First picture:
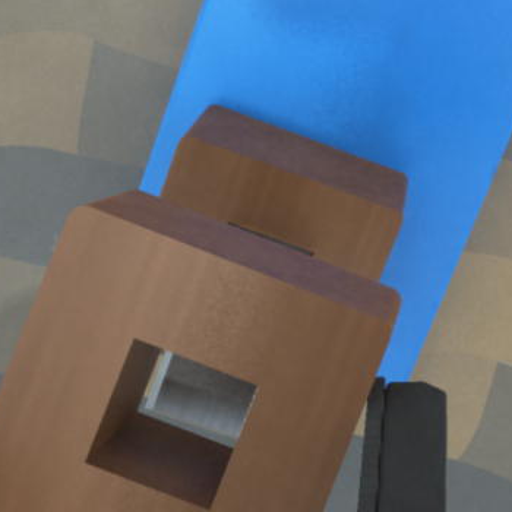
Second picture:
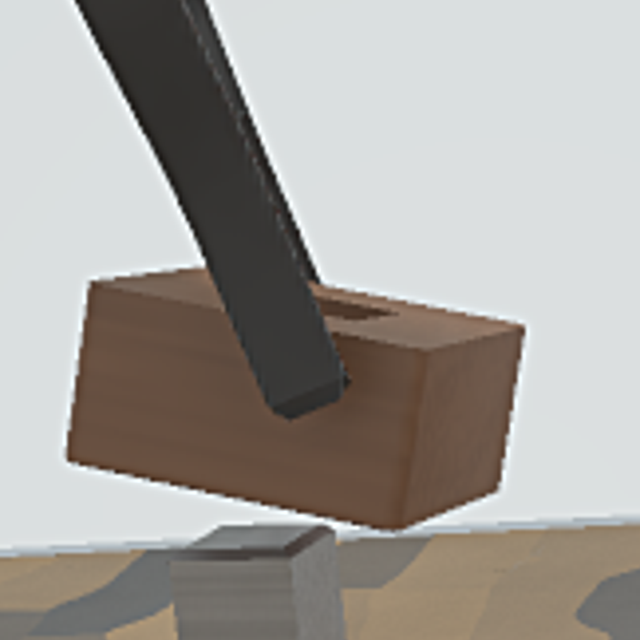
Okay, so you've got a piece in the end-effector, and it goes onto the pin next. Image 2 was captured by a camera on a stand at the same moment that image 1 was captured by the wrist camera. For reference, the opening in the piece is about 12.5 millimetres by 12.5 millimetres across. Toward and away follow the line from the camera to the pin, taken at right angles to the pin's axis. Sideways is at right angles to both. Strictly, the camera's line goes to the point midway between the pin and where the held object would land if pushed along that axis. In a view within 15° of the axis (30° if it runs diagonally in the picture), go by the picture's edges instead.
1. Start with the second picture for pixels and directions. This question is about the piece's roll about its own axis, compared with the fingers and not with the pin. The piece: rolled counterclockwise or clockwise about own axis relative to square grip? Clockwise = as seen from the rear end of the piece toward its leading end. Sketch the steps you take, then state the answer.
Across its leading end, its midline runs from x=129, y=443 to x=452, y=512
Square in the fingers, that would run from x=115, y=452 to x=460, y=502
So it's rolled about 22° clockwise
So: clockwise
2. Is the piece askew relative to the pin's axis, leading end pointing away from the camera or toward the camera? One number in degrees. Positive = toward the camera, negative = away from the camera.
0
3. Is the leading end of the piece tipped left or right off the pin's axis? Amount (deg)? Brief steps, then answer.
Leading end at x=288, y=477
10 mm back along its center line: x=304, y=371
If it were straight, that would be at x=277, y=371
The difference has a component of 27.3 px right
At about 10.87 px/mm, that's 27.3 / 10.87 = 2.5 mm
Its rear end leans asin(2.5 / 10) = 14° that way, so its leading end points left
So: left, 14°
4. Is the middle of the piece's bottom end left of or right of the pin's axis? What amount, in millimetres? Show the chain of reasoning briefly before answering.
Leading end at x=288, y=477, pin at x=251, y=535
Gap along the axis ≈ 5.5 mm
Pushed straight on, it lands at x=295, y=535
Its miss has a component of 43.1 px right
Scale that way ≈ 10.74 px/mm
Offset = 43.1 / 10.74 = 4.0 mm
So: right, 4.0 mm
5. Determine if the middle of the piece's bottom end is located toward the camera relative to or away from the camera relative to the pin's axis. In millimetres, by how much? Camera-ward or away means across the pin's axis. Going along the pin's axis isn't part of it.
toward, 1.8 mm
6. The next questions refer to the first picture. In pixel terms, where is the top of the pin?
x=209, y=385
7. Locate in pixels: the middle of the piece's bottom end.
x=212, y=378
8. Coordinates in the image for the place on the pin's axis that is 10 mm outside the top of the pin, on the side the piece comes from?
x=188, y=434
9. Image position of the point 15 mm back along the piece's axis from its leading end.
x=175, y=420
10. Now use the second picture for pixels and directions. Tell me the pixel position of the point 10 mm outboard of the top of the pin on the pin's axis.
x=240, y=431
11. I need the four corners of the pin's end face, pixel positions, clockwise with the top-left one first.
x=180, y=549, x=221, y=525, x=321, y=522, x=283, y=547
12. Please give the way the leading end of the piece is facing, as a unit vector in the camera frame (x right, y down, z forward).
[-0.16, 0.97, 0.18]
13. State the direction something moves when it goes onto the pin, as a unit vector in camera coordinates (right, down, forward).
[0.09, 0.97, 0.21]
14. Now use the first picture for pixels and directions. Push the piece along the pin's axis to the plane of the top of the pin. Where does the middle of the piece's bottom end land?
x=223, y=353
